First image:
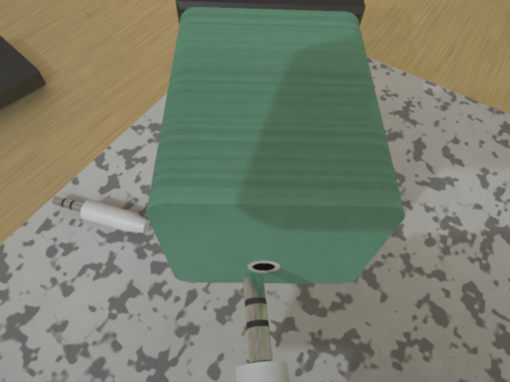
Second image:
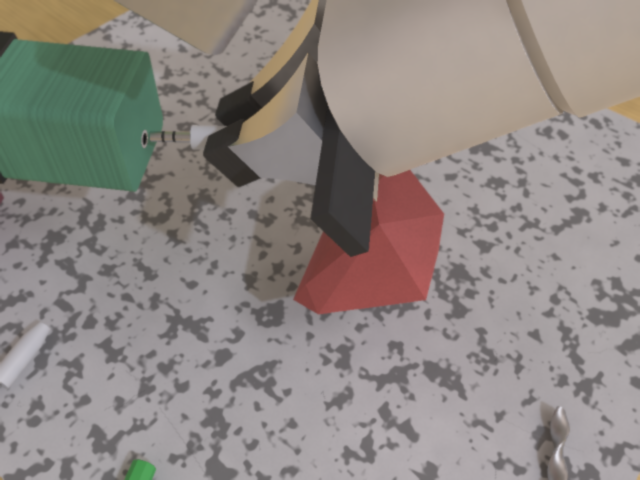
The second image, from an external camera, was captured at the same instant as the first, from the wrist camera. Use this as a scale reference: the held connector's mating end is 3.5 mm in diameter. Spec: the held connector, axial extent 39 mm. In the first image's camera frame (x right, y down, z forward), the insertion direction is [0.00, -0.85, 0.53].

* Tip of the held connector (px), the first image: x=252, y=275
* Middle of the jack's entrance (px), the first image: x=263, y=266
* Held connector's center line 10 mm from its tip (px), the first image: x=258, y=337
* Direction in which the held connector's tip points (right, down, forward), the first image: [-0.10, -0.84, 0.53]
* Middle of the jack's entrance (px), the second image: x=144, y=139
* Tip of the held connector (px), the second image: x=149, y=136
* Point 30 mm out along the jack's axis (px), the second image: x=233, y=148
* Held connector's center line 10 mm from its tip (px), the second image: x=180, y=136
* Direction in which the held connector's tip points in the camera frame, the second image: [-1.00, -0.03, 0.00]
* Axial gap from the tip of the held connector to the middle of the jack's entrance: 3 mm
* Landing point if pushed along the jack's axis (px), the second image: x=140, y=135
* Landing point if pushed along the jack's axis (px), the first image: x=252, y=259
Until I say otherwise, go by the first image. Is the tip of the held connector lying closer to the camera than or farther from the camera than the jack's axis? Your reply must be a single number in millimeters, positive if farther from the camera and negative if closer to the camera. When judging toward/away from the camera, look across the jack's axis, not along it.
-4
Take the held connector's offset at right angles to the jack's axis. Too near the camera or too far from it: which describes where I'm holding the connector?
Too near the camera.
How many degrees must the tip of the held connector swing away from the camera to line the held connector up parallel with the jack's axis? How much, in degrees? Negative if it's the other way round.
0
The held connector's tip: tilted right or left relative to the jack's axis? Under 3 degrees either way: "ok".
Left
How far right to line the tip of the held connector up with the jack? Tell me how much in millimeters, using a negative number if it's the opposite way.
2
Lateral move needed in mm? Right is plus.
2 mm
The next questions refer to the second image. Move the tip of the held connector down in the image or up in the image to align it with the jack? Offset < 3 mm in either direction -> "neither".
neither
